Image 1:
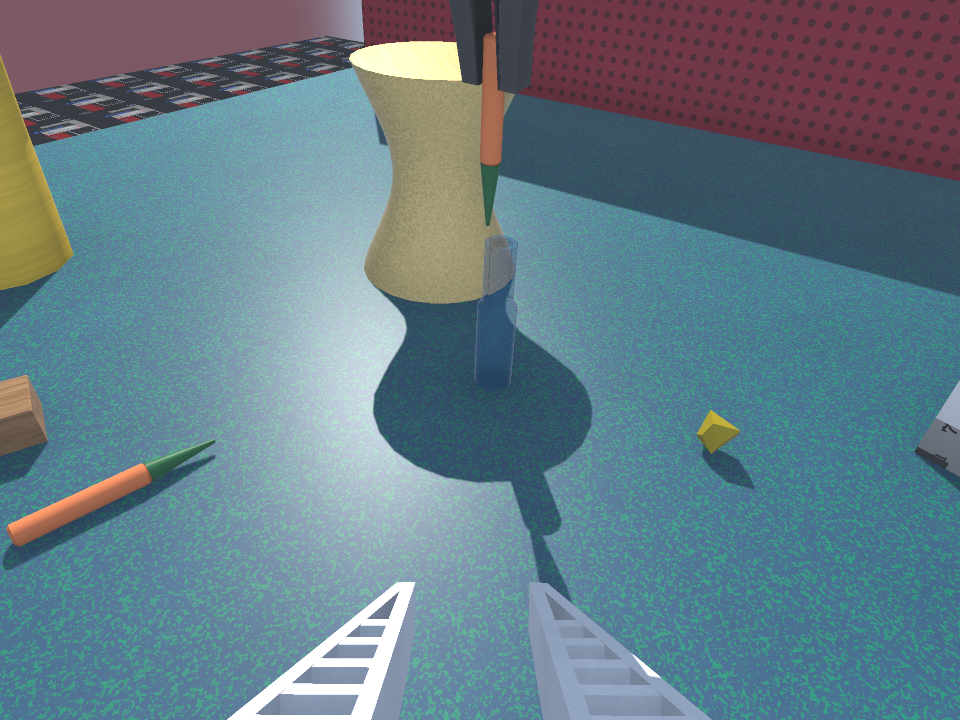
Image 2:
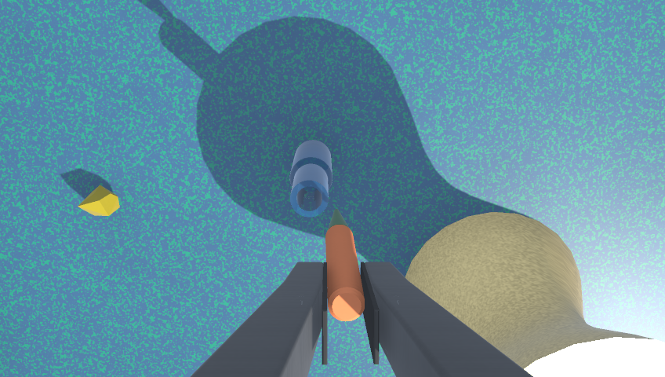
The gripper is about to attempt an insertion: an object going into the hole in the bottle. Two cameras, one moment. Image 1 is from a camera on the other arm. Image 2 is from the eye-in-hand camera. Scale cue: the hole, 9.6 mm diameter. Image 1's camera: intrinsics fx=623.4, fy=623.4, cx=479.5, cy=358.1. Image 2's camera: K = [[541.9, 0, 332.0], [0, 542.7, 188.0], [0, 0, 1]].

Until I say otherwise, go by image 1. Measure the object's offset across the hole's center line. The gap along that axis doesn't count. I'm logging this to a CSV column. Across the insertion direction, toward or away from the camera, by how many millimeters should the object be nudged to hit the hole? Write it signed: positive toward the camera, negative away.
8.5

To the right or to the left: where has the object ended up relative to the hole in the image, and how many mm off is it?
To the left, 6.4 mm

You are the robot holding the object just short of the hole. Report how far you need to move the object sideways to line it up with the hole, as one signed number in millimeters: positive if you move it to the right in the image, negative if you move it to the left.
+6.4 mm

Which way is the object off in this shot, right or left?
It's off to the left.
